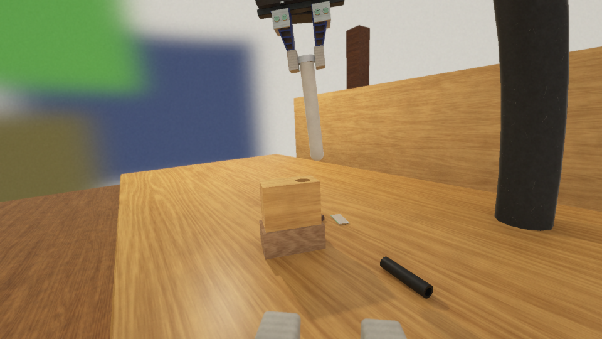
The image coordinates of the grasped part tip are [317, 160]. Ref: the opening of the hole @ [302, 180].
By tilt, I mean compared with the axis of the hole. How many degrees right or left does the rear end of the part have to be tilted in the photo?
5° right.
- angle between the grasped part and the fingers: 0°

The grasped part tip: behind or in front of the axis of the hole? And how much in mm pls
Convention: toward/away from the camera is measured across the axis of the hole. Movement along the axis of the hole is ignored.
Can't tell exactly from this view: somewhere between 3.0 mm in front and 17.0 mm behind. A closer look or another angle would help.
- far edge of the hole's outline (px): [302, 178]
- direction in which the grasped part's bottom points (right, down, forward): [0.12, 0.97, 0.22]

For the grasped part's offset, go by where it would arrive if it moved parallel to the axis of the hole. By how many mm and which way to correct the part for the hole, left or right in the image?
18.2 mm left

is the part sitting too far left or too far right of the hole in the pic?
too far right
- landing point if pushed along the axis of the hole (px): [318, 179]
